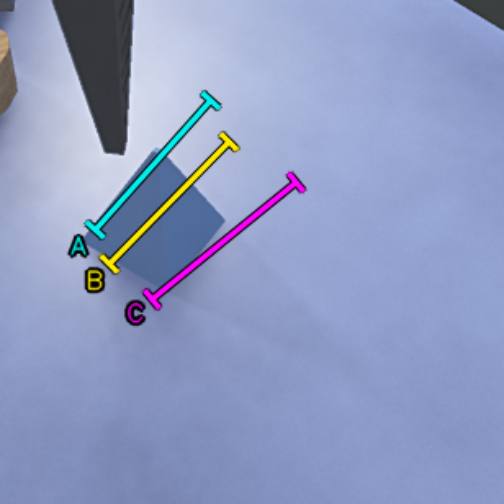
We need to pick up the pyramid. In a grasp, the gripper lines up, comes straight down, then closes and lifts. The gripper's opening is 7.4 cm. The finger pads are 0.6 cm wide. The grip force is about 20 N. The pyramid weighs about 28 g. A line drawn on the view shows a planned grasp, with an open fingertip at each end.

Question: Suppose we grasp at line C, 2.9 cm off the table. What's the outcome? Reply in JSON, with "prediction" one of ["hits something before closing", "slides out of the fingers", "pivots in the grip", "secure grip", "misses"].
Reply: {"prediction": "misses"}
